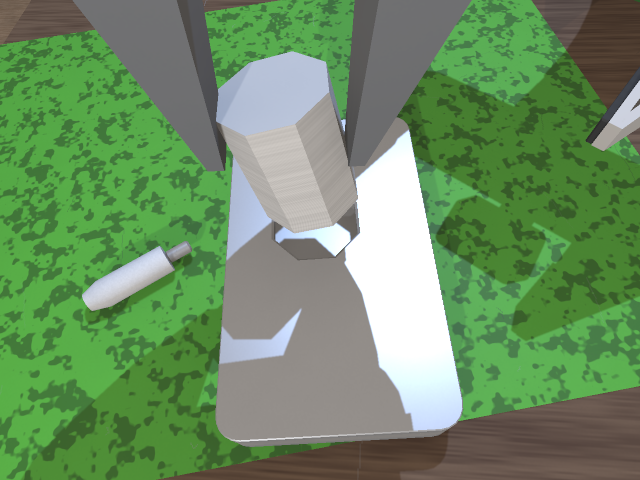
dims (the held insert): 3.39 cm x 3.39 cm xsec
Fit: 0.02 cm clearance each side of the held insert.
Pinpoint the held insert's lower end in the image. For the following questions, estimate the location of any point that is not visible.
[311, 193]
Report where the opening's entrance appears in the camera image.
[314, 220]
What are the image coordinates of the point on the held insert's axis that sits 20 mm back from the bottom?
[296, 155]
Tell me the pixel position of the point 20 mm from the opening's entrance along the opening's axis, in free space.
[311, 191]
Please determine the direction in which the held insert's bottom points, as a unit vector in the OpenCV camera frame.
[0.24, 0.55, 0.80]
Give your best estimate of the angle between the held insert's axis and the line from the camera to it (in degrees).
43
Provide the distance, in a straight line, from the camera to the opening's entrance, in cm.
18.3 cm
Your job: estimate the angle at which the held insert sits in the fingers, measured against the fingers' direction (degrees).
16
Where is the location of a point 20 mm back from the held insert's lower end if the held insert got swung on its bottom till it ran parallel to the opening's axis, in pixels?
[306, 158]
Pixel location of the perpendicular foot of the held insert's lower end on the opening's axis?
[311, 190]
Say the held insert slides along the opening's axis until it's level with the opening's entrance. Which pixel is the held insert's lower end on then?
[315, 223]
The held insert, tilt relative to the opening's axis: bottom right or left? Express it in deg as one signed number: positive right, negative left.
10
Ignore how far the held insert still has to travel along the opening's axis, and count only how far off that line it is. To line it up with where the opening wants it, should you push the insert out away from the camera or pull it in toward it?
Push out
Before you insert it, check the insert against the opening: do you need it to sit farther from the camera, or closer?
Farther
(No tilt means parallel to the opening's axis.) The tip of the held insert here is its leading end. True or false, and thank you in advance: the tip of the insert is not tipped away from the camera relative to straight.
True
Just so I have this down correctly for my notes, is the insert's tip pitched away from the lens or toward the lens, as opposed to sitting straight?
Toward
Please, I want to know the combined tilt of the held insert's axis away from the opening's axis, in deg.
12
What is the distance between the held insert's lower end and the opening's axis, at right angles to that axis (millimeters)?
1.3
